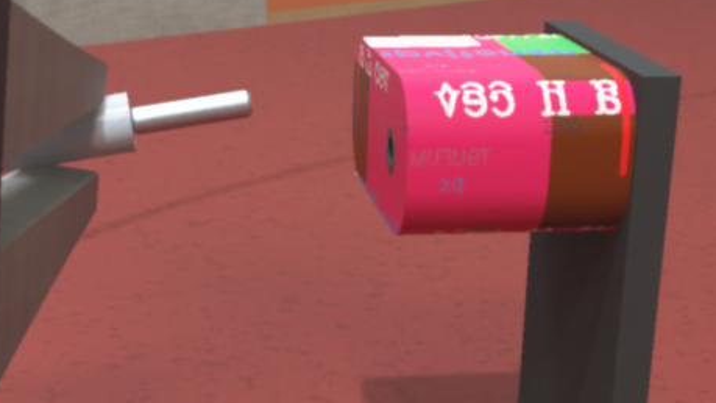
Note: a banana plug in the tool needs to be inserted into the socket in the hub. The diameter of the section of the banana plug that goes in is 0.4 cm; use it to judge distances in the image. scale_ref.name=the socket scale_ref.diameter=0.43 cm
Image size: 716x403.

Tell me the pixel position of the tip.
(250, 103)
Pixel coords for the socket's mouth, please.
(390, 151)
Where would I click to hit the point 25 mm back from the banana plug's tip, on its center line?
(84, 129)
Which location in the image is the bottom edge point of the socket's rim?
(390, 165)
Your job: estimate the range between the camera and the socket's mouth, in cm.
23.5 cm
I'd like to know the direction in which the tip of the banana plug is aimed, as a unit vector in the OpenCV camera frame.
[0.99, -0.17, 0.04]
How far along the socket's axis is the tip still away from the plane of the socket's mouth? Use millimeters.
20.9 mm
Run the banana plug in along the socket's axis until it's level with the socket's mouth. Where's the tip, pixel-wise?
(389, 101)
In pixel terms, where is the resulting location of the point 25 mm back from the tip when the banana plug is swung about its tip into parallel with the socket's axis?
(81, 106)
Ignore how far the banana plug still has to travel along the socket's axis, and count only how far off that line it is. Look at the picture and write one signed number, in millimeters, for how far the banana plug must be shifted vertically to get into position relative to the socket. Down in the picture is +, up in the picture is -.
+7.4 mm
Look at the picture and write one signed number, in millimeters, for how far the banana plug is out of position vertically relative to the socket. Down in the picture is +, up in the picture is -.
-7.4 mm
